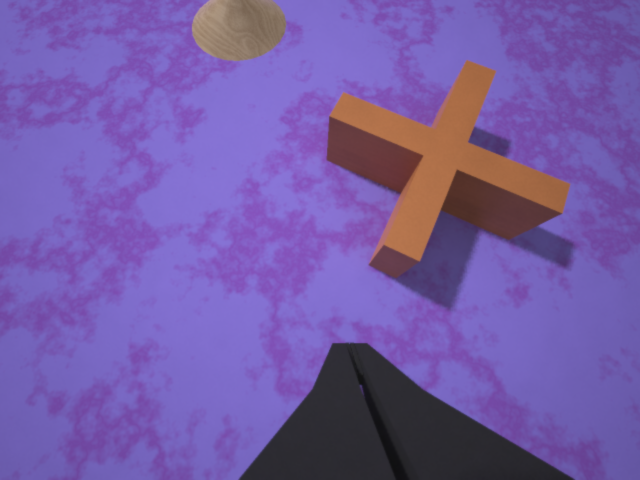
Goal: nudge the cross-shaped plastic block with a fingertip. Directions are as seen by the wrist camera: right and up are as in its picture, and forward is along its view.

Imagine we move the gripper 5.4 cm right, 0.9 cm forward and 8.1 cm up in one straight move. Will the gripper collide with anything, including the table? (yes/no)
yes
